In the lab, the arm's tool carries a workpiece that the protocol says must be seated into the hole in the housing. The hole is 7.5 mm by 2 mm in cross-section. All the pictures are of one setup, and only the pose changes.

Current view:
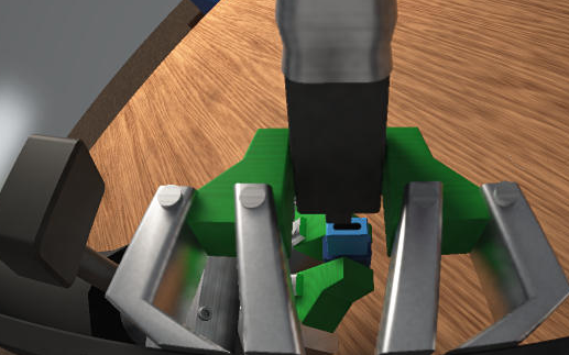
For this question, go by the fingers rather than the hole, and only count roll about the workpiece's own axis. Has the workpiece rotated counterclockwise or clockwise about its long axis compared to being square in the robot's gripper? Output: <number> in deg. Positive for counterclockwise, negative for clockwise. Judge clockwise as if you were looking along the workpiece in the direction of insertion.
0.0

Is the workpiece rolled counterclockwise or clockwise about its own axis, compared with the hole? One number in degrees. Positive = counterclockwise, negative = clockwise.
0.0

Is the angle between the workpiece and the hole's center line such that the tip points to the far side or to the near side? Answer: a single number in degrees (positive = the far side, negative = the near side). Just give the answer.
0.0

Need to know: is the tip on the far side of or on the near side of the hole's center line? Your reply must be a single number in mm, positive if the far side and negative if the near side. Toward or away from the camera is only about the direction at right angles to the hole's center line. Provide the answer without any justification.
-2.7
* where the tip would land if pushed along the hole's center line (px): (339, 235)

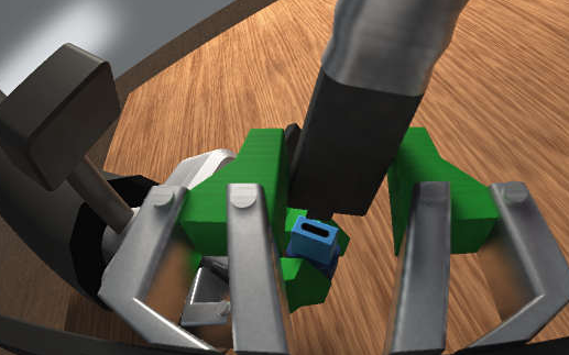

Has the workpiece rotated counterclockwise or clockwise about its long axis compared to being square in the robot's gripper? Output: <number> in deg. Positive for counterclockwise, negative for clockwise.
-0.2

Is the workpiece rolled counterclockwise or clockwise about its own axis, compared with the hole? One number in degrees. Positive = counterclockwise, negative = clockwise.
19.8

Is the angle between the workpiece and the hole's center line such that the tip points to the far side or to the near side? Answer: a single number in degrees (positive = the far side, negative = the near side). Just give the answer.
0.6

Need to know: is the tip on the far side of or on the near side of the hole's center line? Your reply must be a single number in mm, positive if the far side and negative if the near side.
1.3
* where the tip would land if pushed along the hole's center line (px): (317, 225)

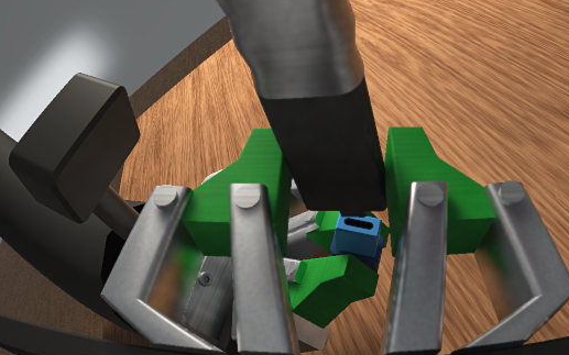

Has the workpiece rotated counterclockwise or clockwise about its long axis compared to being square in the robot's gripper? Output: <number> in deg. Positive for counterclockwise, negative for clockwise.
-6.5

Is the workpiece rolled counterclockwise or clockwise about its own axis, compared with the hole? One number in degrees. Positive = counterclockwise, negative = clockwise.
7.7

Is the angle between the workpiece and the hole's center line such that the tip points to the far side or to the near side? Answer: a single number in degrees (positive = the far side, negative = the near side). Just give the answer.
5.3

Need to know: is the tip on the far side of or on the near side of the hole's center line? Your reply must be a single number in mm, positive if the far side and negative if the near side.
0.6
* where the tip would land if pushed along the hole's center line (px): (353, 221)
